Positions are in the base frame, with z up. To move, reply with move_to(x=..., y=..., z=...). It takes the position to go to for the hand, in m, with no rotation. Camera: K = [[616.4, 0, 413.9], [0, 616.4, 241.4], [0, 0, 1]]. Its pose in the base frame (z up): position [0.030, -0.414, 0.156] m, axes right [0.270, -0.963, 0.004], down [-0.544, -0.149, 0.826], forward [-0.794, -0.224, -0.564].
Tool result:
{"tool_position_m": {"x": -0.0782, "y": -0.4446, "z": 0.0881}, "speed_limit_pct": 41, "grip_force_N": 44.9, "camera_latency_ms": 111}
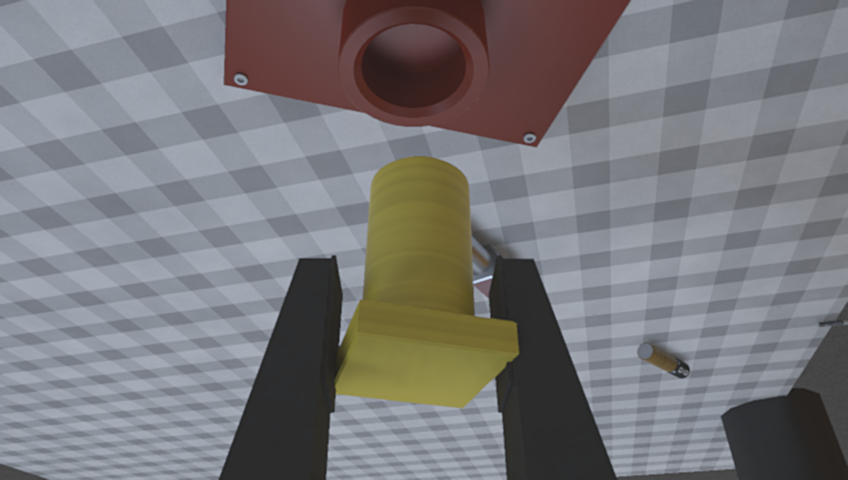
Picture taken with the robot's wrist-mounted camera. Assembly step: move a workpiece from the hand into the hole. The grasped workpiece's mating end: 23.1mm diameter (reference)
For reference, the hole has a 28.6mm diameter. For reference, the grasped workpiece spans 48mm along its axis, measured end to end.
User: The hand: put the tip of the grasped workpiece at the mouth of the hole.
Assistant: move_to(x=-0.0785, y=-0.4433, z=0.0498)
